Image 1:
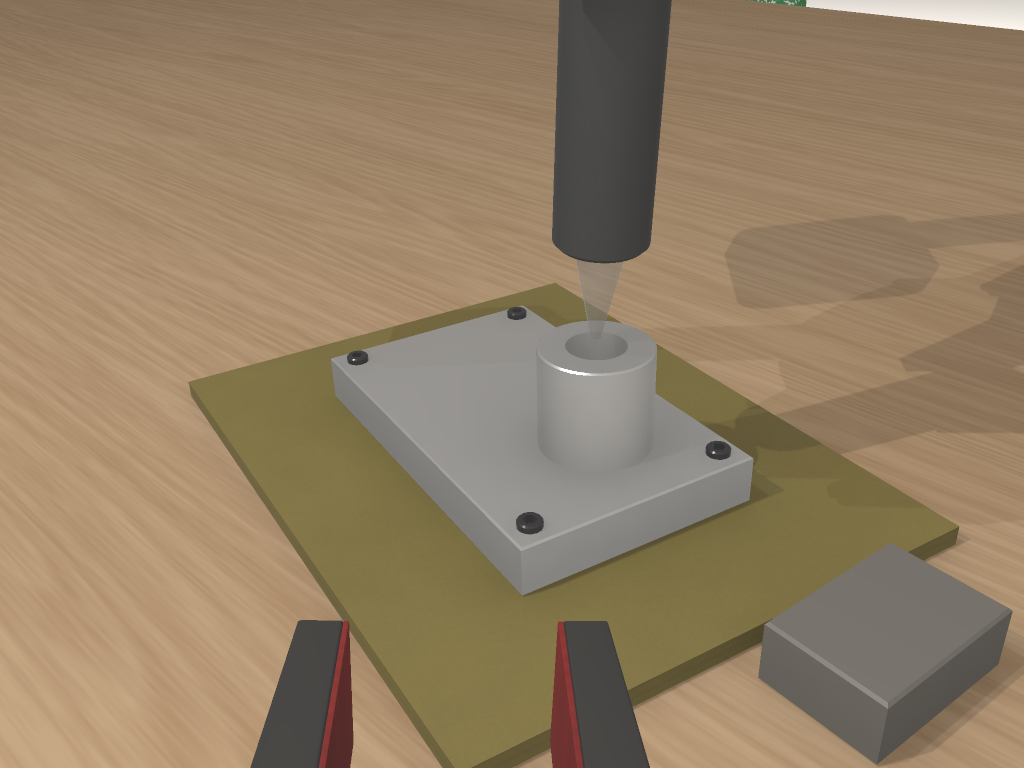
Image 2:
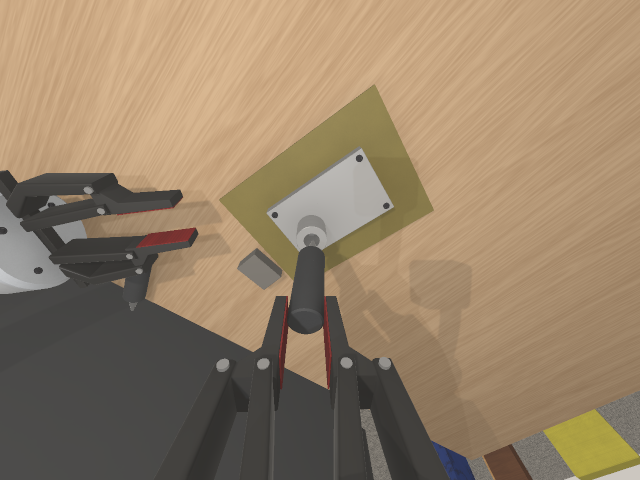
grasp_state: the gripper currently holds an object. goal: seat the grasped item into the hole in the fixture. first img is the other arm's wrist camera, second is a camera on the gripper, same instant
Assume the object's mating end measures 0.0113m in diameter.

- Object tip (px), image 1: [595, 336]
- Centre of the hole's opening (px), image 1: [596, 345]
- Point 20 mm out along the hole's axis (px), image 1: [597, 259]
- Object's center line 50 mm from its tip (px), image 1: [608, 110]
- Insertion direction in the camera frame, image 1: [0.03, 0.87, 0.48]
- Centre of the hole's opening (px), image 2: [311, 240]
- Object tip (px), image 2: [313, 241]
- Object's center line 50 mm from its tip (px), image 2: [309, 280]
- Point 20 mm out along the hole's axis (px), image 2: [311, 253]
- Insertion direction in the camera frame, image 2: [-0.04, -0.48, 0.88]
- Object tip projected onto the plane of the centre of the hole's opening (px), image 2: [312, 240]
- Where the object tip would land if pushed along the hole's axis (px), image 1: [595, 343]

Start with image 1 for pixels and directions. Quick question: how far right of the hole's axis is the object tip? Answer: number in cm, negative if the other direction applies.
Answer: -0.03

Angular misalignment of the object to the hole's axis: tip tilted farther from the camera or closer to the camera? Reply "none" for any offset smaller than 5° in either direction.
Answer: none

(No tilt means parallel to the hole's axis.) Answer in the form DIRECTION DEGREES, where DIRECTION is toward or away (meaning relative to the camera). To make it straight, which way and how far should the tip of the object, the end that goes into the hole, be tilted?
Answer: toward 4

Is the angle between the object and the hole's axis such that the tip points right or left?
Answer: Left

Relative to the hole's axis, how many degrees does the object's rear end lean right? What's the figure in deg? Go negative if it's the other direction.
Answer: 2

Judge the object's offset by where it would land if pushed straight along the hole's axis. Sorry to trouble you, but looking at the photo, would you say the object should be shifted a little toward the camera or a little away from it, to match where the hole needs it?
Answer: toward

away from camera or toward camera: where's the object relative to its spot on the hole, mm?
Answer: away from camera, 1.1 mm

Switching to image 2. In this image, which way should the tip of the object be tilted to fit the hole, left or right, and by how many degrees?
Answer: Left, 4 degrees

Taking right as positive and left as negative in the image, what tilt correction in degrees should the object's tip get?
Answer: -4°
